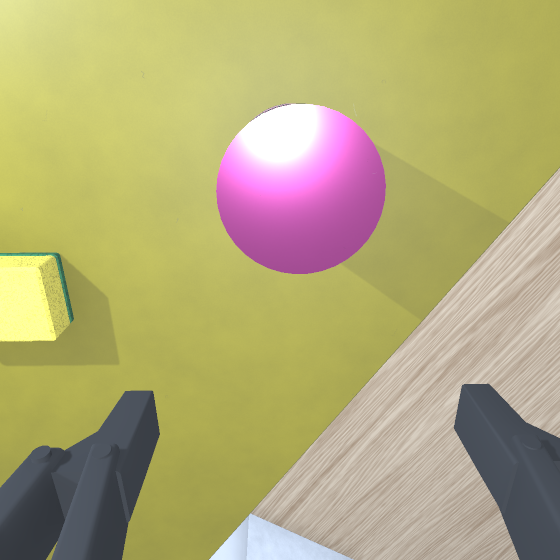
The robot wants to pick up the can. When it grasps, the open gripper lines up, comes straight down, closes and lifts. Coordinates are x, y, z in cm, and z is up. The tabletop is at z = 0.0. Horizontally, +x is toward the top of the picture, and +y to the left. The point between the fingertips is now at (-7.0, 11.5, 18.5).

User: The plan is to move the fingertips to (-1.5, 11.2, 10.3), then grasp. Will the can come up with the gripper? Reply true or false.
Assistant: true

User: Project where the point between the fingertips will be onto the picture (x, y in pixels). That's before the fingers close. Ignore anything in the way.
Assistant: (303, 189)

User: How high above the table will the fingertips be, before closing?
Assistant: 10.3 cm

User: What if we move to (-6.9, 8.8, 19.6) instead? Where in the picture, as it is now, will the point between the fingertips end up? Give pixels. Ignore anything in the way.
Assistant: (403, 432)

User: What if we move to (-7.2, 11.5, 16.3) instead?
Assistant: (303, 373)

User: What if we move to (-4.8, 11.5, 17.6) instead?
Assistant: (307, 336)

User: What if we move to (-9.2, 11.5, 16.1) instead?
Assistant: (301, 413)
